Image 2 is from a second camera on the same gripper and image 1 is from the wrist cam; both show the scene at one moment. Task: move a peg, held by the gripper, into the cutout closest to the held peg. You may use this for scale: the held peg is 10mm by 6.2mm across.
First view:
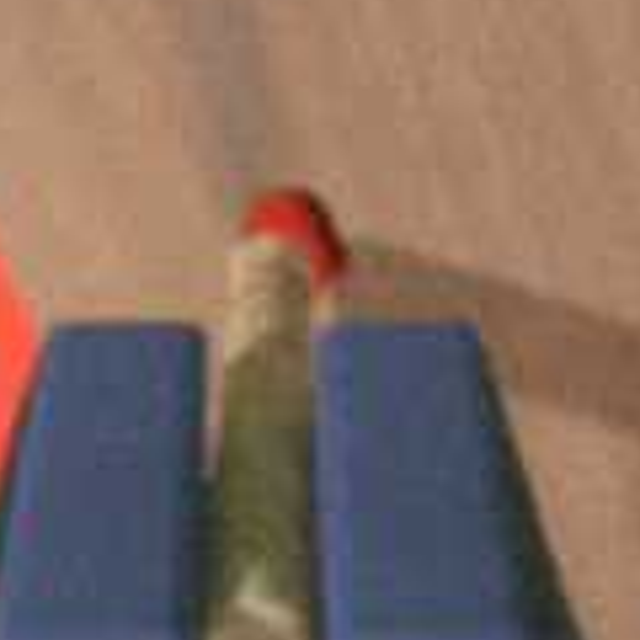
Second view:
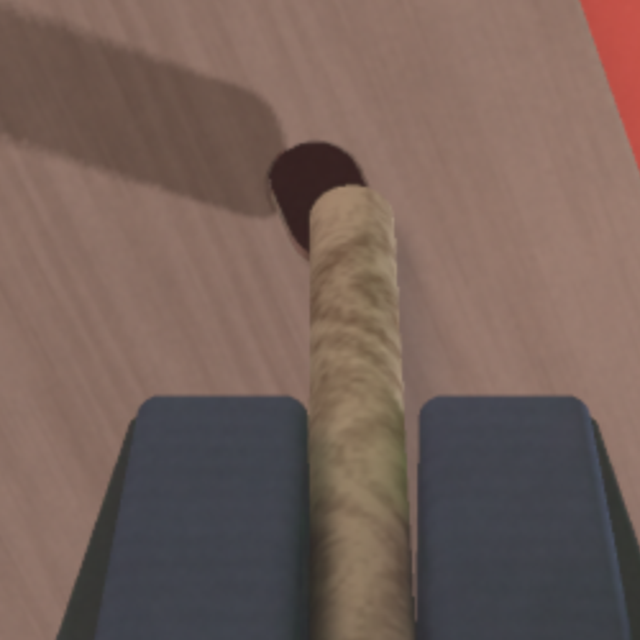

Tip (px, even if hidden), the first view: (272, 290)
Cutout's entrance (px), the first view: (297, 247)
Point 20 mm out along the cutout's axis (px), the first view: (302, 372)
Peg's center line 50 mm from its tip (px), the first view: (259, 581)
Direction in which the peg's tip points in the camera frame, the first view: [0.02, -0.32, 0.95]
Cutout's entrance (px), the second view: (324, 207)
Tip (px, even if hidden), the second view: (351, 236)
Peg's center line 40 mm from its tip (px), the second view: (361, 622)
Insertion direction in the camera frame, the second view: [0.00, -0.47, 0.88]
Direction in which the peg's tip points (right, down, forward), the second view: [-0.02, -0.61, 0.79]
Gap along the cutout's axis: 6.4 mm
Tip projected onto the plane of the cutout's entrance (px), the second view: (352, 201)
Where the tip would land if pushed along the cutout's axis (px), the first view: (271, 252)

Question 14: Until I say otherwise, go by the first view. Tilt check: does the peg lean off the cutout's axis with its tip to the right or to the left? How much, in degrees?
Right, 0.8°

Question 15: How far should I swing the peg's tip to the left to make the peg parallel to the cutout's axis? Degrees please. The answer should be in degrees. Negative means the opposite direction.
0.8

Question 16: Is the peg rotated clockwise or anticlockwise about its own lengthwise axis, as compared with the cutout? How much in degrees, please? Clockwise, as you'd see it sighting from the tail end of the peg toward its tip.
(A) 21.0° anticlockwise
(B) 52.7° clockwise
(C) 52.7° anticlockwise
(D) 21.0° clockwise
D

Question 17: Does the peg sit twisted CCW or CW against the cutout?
It sits twisted 21.0° CW.

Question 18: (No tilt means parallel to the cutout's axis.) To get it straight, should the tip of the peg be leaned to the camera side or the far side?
Lean it 9.6° to the camera side.
